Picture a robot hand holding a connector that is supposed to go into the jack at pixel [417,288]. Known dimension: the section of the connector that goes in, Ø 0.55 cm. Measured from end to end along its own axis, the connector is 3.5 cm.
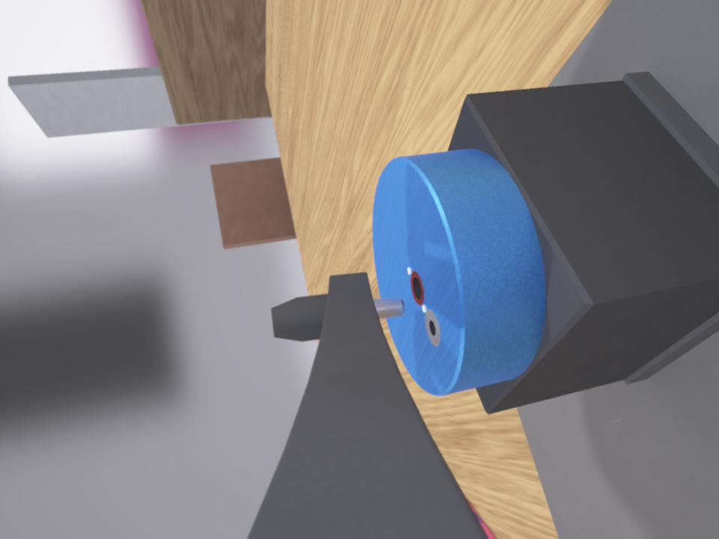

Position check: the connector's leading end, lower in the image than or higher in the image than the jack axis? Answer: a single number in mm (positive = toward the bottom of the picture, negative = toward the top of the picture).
+4

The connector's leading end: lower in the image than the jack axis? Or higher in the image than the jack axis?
lower

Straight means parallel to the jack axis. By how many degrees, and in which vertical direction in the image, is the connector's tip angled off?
3° down

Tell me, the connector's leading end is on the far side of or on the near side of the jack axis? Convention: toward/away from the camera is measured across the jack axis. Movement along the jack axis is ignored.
far side

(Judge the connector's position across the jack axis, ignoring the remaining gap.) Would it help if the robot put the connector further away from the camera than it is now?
No
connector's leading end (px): [402, 306]
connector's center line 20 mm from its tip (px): [330, 315]
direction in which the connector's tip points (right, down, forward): [0.97, -0.11, 0.20]
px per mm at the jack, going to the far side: 1.2
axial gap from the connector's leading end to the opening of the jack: 4 mm
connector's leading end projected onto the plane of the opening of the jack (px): [416, 303]
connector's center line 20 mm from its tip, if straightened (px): [331, 319]
